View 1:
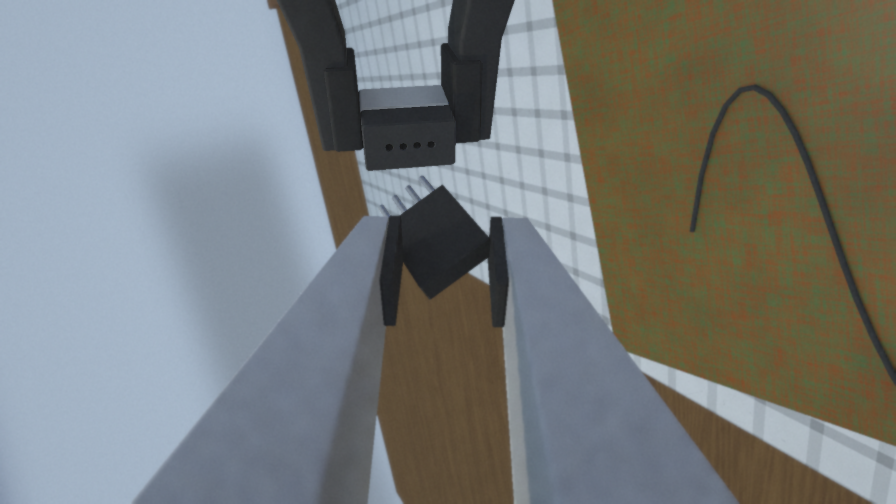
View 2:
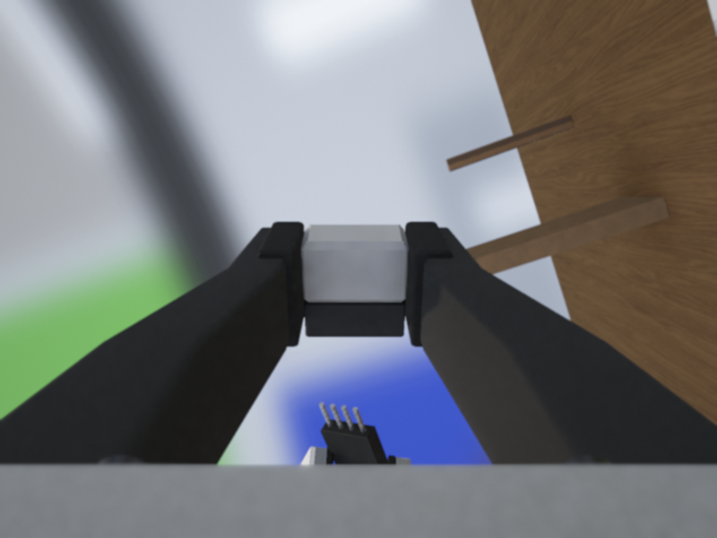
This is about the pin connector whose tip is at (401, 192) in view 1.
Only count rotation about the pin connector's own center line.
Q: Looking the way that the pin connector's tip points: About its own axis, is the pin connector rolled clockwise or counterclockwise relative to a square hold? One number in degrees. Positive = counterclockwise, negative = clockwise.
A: 26

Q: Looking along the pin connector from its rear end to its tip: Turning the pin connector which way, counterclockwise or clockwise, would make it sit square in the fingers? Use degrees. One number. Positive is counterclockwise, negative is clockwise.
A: -26

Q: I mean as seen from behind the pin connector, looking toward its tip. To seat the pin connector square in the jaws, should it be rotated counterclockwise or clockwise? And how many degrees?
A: clockwise, 26°
